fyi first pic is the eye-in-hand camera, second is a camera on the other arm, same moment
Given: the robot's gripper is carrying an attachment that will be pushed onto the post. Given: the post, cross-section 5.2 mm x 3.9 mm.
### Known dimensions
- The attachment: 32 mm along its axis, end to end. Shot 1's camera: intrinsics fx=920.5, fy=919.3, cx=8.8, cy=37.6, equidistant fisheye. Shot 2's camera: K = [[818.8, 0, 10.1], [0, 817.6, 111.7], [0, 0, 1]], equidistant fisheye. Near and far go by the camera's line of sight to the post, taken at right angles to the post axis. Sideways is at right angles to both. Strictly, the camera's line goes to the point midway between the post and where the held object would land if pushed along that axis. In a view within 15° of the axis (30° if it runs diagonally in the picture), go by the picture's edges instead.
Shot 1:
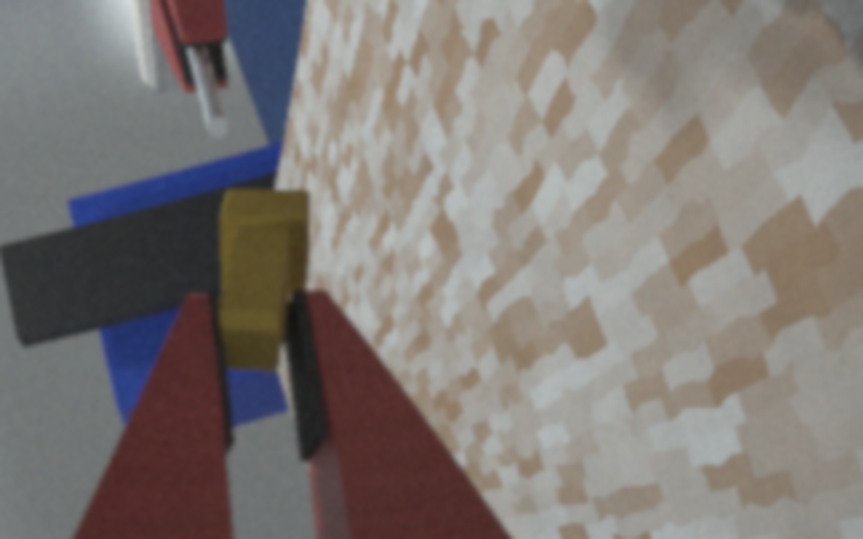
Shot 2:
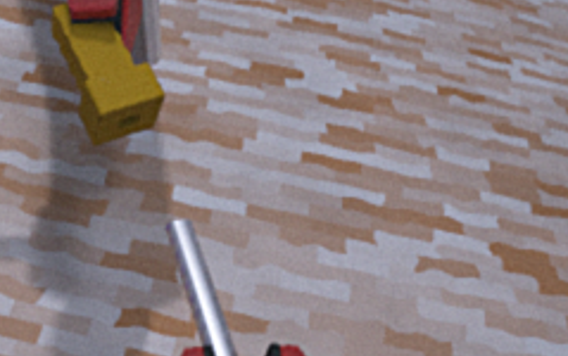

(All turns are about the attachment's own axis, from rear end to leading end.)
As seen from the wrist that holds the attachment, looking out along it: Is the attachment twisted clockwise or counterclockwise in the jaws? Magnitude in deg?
7° counterclockwise

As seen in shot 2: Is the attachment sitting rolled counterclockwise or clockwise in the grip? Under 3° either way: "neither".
clockwise
